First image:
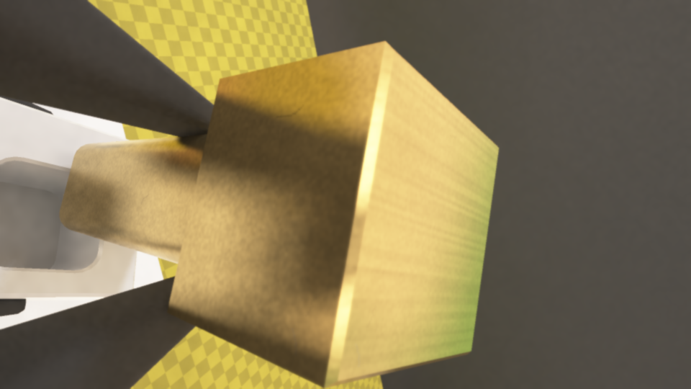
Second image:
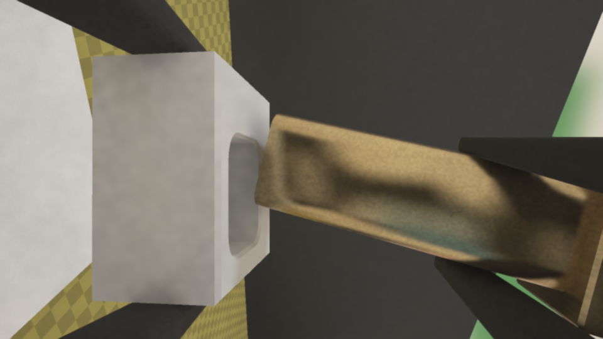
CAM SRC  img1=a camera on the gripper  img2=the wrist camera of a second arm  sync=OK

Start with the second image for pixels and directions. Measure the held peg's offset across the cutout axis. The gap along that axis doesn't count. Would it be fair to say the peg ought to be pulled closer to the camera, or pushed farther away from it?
pulled
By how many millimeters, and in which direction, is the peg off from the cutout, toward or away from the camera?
16.7 mm away from the camera
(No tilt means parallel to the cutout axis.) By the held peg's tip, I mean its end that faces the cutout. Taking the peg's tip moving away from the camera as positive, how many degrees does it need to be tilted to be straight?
-7°
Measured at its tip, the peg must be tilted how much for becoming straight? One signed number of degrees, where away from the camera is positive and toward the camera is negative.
-7°
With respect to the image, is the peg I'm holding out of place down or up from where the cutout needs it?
up
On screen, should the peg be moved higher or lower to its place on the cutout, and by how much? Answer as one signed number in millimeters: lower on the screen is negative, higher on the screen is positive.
-10.8 mm
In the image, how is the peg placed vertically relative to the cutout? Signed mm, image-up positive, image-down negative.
+10.8 mm
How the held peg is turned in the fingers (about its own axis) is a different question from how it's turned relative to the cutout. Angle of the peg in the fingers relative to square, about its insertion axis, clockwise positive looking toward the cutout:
+13°
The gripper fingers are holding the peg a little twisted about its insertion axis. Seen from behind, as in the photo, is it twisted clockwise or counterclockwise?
Clockwise
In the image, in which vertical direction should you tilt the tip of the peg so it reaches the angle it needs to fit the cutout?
Down
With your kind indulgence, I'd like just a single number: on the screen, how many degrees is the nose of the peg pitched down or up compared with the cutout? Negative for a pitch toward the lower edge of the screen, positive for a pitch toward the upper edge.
+14°
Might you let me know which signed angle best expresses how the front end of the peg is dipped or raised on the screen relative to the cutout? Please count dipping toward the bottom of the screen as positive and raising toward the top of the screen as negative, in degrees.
-14°
